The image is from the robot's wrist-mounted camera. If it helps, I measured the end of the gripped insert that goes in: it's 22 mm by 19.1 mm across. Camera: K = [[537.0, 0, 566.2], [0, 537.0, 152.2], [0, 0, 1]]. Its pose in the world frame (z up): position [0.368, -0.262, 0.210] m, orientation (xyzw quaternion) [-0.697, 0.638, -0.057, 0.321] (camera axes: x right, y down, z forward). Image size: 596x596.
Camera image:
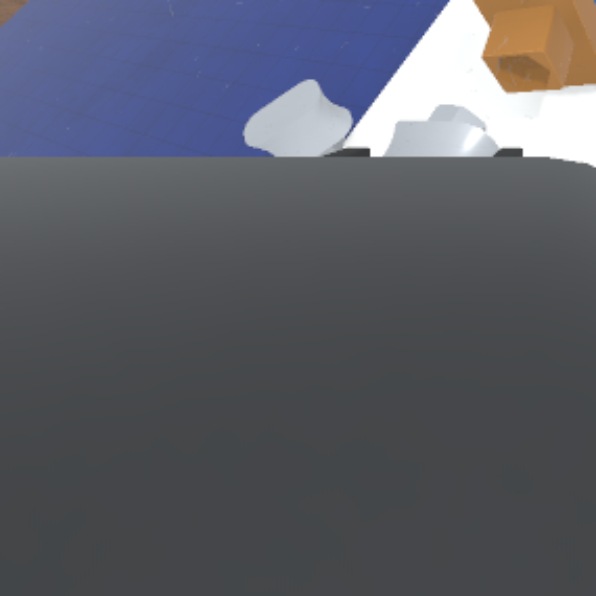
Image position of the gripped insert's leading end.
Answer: [462, 122]

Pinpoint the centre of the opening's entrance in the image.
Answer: [523, 73]

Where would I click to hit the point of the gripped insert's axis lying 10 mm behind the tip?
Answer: [450, 143]

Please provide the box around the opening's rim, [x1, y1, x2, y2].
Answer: [497, 55, 550, 90]

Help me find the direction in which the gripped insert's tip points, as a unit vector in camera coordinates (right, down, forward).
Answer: [0.35, -0.78, 0.53]

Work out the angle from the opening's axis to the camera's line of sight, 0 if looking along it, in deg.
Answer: 54

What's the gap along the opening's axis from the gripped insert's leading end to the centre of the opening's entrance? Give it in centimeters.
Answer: 2.49 cm

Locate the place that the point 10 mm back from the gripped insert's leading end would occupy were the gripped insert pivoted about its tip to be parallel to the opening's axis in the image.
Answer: [455, 145]

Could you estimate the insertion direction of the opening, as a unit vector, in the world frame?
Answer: [1.00, 0.00, 0.00]

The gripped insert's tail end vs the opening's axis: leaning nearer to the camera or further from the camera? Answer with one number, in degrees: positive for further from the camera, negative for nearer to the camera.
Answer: -1

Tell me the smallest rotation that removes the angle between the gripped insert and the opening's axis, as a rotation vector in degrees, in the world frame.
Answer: [0, -7, 8]

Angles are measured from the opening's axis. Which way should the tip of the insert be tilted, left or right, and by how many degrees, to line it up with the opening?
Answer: Left, 11 degrees

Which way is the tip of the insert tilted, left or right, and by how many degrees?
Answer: Right, 11 degrees

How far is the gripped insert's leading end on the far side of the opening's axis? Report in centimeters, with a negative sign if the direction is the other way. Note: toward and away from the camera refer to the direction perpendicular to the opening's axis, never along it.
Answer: 0.58

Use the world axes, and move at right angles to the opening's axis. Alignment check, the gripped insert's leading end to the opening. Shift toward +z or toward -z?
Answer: -z
